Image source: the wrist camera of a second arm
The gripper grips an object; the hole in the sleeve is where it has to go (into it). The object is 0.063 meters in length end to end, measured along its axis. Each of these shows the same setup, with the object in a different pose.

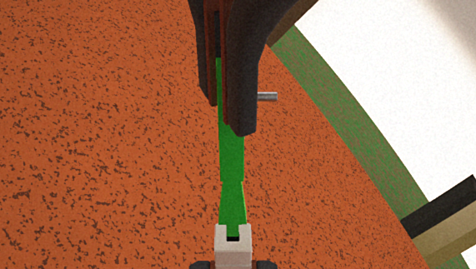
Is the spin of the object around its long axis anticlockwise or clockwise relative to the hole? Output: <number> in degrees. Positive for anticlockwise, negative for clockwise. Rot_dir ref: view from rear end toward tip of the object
0

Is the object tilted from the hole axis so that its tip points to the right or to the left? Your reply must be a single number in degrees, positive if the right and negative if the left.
0

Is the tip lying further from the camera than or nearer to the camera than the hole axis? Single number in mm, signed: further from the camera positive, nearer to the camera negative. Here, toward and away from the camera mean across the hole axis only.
-2.4

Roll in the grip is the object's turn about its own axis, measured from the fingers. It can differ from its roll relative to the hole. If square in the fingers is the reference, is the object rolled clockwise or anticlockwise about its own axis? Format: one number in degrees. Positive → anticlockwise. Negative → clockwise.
-25

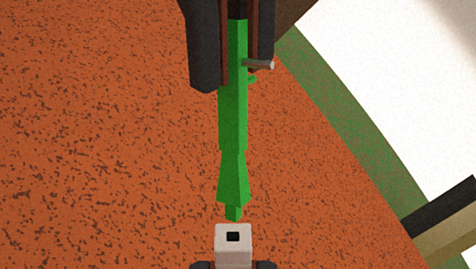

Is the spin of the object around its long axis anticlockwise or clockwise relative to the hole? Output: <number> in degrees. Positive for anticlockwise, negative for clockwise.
-31

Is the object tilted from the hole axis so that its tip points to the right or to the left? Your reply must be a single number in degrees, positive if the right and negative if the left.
0

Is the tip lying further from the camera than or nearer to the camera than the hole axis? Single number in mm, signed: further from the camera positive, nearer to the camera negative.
-3.0

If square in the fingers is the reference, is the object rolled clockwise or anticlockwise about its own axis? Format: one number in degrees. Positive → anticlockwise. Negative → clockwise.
15

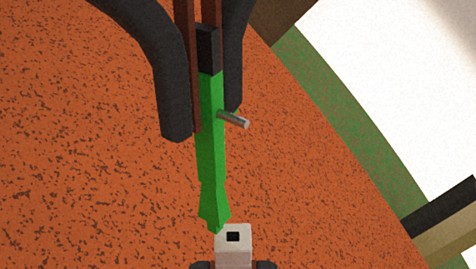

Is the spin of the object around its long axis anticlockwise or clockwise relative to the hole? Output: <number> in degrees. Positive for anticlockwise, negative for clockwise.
-35

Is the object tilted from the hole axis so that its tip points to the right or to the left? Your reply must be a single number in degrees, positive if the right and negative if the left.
0

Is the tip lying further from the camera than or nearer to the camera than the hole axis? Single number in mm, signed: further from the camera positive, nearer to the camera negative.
0.5

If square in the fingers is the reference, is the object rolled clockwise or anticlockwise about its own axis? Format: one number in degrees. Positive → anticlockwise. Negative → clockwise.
9

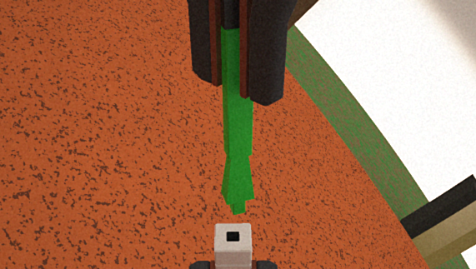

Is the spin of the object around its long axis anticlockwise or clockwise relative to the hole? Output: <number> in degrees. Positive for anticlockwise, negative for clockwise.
17

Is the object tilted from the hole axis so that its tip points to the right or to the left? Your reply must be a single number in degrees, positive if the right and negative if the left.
0

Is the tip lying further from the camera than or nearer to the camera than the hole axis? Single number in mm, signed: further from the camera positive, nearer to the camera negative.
0.0

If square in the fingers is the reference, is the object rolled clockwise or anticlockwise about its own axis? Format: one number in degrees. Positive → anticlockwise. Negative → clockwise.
-31

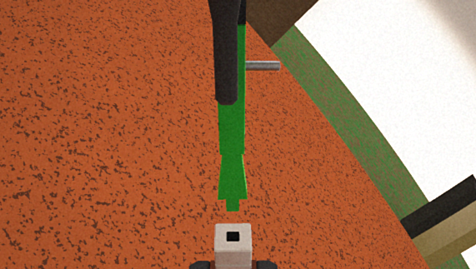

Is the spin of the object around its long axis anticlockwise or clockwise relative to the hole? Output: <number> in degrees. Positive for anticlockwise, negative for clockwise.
0

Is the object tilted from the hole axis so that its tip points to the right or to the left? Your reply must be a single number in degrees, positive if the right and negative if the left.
0

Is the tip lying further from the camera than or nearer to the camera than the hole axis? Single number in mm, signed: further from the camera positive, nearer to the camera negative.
0.0

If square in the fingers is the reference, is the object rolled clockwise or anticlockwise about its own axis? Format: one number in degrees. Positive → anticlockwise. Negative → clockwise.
0

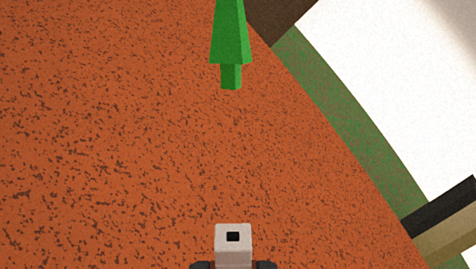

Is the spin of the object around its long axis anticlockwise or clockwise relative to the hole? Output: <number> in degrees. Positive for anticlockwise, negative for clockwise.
-23

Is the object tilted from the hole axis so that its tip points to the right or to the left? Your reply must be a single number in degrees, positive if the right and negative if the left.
0

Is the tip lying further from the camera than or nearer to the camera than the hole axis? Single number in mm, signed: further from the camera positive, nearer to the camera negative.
-0.2

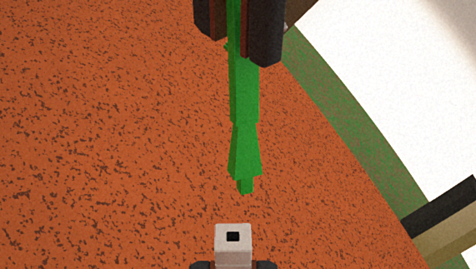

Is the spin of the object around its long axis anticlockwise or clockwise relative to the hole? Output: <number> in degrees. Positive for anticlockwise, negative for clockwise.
21

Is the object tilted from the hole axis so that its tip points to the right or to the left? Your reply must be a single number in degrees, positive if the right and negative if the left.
1

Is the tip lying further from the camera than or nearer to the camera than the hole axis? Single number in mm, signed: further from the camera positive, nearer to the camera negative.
0.2

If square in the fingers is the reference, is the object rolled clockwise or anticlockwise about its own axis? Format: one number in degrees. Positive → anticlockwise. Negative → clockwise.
-22

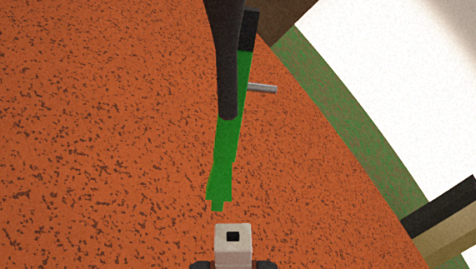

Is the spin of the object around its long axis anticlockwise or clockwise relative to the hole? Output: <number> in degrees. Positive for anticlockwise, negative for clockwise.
0

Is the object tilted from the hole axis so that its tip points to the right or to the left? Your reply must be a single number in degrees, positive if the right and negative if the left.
-8

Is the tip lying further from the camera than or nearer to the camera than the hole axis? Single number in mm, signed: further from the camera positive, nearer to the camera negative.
8.6

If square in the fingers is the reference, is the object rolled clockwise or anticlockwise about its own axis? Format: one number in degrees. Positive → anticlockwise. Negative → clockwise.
0
